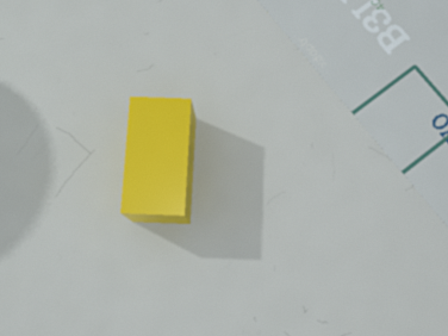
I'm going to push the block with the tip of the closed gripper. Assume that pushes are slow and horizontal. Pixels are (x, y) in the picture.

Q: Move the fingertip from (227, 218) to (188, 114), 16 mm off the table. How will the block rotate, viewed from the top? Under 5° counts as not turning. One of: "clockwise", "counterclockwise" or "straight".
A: counterclockwise
